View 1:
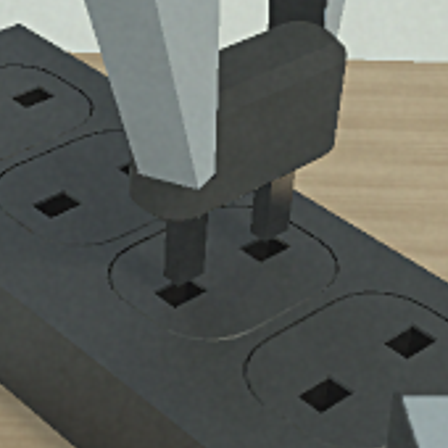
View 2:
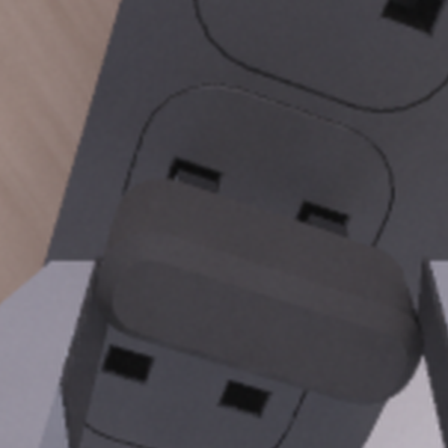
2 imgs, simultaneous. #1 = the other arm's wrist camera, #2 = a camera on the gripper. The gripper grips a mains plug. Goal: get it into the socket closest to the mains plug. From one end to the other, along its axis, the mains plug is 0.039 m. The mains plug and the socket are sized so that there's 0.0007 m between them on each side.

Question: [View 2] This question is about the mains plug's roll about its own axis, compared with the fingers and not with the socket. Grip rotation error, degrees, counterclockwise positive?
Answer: -20°
